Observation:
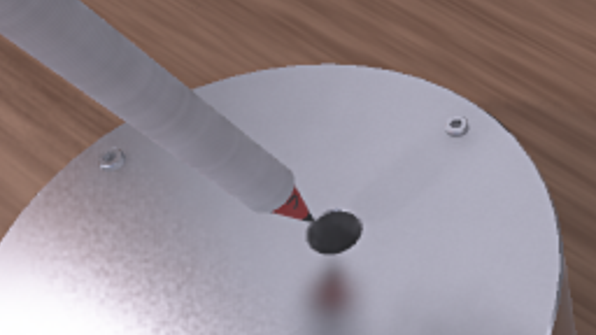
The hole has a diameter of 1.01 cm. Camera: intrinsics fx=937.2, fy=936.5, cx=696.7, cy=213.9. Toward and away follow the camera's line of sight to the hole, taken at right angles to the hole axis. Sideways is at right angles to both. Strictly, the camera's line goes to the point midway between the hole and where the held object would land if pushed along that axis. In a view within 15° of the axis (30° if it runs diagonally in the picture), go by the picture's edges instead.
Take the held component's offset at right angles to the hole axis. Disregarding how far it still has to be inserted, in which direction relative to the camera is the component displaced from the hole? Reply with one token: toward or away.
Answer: toward
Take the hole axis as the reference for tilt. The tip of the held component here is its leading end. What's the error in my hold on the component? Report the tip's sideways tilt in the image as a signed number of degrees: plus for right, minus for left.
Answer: 17°
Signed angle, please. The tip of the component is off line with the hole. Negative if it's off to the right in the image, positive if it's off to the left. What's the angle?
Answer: -17°
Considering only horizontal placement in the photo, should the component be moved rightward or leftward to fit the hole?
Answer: It should be moved rightward.
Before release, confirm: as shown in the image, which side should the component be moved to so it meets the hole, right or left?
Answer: Right
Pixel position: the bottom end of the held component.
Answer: (311, 220)
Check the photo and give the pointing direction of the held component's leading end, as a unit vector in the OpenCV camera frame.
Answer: [0.22, 0.44, 0.87]
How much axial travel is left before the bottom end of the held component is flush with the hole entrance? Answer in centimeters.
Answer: 0.74 cm
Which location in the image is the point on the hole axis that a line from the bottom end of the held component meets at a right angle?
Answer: (323, 210)
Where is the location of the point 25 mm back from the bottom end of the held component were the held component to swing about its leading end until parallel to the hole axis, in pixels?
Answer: (266, 136)
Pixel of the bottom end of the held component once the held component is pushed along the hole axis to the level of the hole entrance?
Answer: (322, 241)
